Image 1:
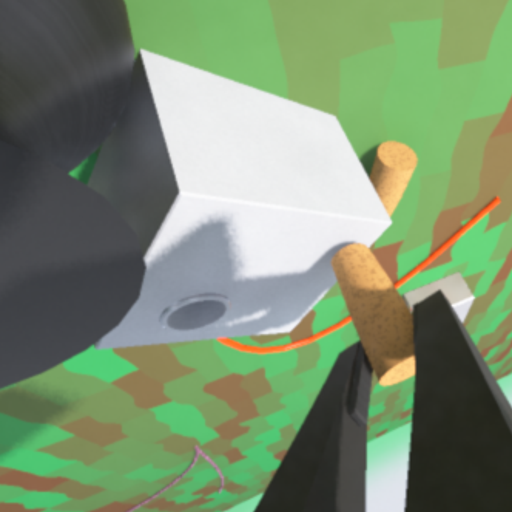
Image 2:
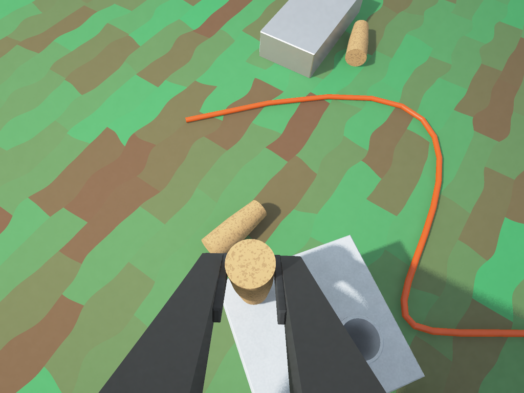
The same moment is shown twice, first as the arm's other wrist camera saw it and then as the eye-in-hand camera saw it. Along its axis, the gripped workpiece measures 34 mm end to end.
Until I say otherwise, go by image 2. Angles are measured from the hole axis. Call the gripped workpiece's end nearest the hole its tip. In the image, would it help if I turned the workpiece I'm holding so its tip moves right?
No
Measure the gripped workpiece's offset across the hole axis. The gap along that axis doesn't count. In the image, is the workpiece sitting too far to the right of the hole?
No
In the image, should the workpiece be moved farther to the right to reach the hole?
Yes
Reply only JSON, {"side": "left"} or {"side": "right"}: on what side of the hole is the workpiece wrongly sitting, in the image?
{"side": "left"}
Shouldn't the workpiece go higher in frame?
No
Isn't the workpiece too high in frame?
Yes
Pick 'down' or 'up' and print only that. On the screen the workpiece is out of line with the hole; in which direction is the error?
up
